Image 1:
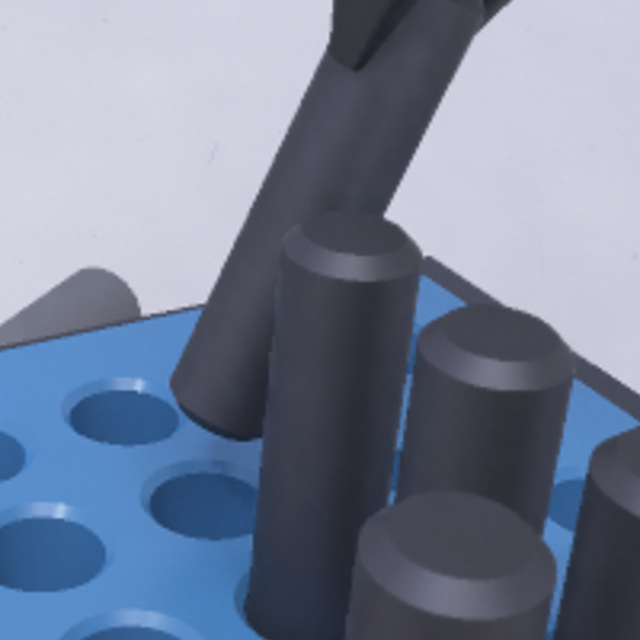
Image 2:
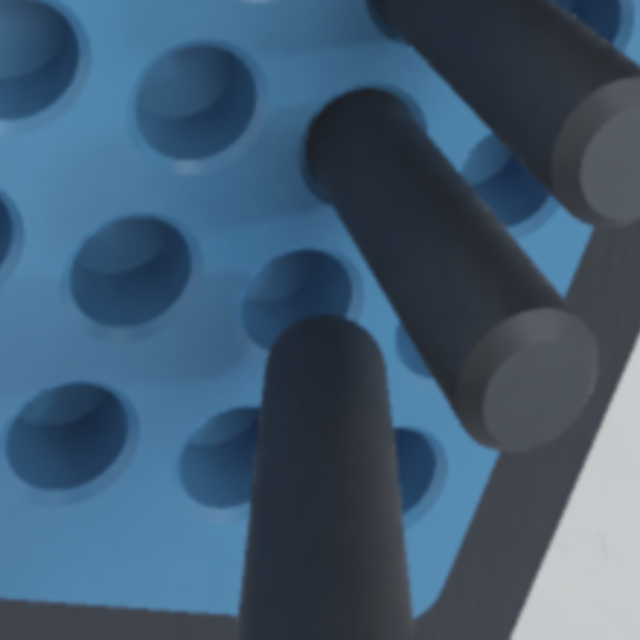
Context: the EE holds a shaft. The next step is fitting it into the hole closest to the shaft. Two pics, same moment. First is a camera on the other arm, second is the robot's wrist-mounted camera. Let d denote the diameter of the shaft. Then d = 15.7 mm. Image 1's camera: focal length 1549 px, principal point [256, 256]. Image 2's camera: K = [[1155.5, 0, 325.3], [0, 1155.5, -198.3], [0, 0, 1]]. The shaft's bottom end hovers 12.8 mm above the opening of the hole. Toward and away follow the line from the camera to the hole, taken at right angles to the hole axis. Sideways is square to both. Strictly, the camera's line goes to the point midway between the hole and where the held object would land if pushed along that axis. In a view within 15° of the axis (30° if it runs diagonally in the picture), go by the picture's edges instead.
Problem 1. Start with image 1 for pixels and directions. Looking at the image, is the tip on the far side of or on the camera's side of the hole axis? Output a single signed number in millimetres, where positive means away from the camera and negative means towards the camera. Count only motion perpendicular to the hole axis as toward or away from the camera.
0

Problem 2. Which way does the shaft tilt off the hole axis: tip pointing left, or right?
left

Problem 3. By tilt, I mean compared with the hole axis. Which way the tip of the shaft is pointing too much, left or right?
It points too much to the left.

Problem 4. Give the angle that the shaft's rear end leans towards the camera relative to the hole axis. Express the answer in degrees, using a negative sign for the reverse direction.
-8
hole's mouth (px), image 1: [209, 498]
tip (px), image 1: [217, 416]
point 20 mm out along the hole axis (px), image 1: [219, 370]
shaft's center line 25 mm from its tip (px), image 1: [297, 252]
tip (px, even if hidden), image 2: [325, 368]
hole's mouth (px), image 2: [300, 307]
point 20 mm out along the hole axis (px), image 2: [345, 405]
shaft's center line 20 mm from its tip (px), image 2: [325, 455]
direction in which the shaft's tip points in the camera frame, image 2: [0.00, 0.00, 1.00]
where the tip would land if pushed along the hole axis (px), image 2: [298, 308]
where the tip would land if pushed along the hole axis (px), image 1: [210, 497]

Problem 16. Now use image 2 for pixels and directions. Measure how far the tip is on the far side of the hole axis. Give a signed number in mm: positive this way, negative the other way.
0
